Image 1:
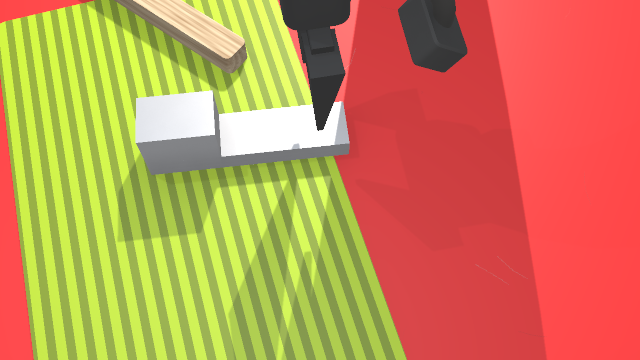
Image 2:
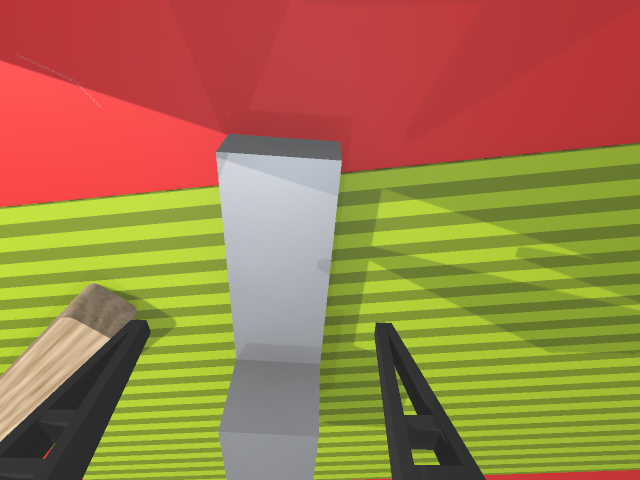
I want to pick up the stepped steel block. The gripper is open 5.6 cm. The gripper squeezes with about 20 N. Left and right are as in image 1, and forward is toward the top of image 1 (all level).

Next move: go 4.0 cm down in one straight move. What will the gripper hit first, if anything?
Nothing
